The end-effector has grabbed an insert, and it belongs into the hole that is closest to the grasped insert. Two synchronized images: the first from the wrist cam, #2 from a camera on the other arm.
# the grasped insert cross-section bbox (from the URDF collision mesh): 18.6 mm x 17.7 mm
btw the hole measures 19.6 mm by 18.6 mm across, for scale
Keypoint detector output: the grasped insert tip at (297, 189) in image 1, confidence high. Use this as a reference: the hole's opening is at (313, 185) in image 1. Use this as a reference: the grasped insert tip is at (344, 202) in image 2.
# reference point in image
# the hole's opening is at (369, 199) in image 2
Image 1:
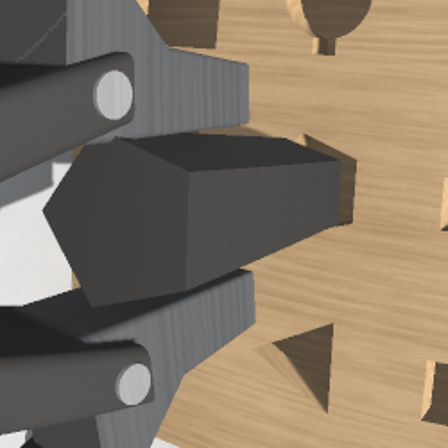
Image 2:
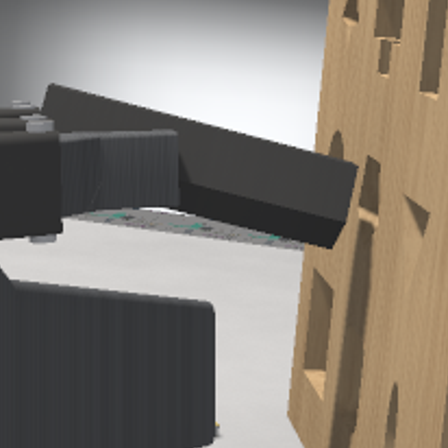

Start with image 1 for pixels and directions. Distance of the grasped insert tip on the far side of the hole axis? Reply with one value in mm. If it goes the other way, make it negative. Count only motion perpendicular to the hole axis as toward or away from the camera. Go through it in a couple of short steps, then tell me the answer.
Image 1: leading end at (297, 189), hole at (313, 185)
Image 2: leading end at (344, 202), hole at (369, 199)
Let g be the gap along the axis, d the offset away from image 1's camera, and s the offset downward in image 1
s ≈ -0.2 mm
In image 1 it looks 3.0 mm out along the axis: 0.46 g + 0.89 d = 3.0
In image 2 it looks 4.9 mm out along the axis: 0.97 g - 0.05 d - 0.22 s = 4.9
Solving: g = 5.0 mm, d = 0.8 mm
=> +0.8

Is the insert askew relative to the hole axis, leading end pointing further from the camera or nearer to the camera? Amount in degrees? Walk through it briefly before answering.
If it were straight, the insert would be seen about 29° from end-on
It's seen about 18° from end-on
Its tail end leans 29 - 18 = 11° nearer to the camera, so its leading end points further from the camera
=> Further, 11 deg

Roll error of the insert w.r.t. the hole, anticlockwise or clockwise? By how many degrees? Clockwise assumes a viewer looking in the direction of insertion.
Anticlockwise, 3 deg

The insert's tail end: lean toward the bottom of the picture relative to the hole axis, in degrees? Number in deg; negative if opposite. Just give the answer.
-1

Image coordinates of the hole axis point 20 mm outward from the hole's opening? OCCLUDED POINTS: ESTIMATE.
(259, 201)

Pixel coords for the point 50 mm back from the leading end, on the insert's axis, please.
(165, 214)

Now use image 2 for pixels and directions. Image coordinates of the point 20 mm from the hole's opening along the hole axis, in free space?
(269, 193)

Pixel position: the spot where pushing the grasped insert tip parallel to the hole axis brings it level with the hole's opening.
(369, 204)

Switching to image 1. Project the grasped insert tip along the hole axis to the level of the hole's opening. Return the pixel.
(309, 185)
